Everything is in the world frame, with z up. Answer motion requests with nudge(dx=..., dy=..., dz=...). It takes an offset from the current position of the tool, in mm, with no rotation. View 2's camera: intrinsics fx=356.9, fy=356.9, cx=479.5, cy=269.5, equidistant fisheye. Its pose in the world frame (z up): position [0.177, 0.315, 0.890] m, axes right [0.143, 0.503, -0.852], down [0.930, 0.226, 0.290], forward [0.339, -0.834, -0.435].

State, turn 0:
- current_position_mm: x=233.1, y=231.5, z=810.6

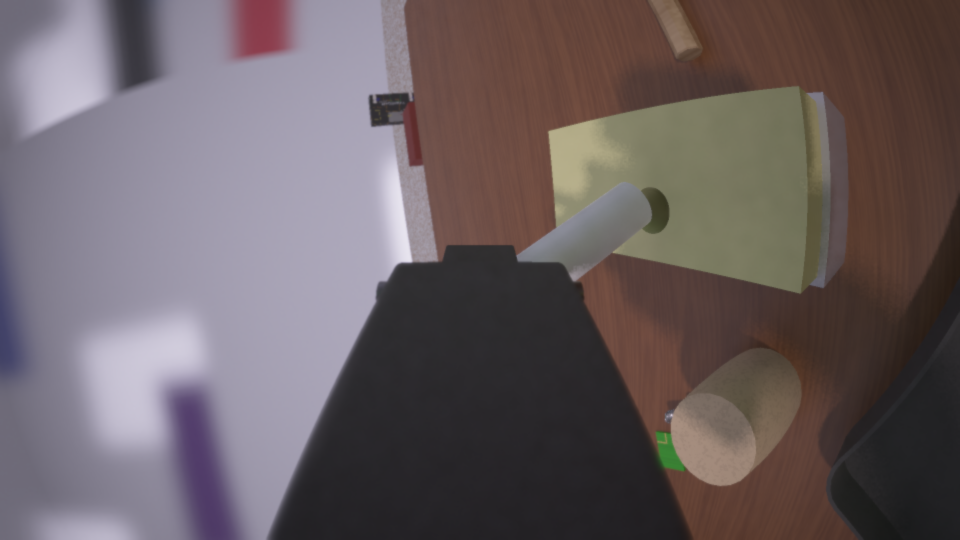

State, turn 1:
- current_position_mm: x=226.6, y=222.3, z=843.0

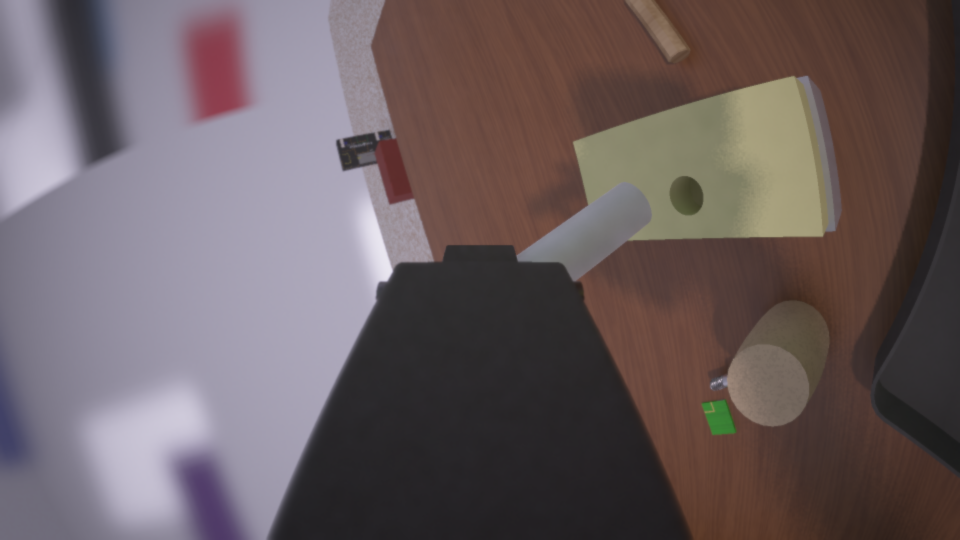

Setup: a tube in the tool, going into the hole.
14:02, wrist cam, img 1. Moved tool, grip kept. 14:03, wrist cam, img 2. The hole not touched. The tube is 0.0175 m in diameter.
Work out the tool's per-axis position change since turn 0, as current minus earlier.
x=-6.5, y=-9.2, z=32.4
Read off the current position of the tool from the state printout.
x=226.6, y=222.3, z=843.0
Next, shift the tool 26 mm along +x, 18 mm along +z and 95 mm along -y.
nudge(dx=26.0, dy=-95.0, dz=18.0)
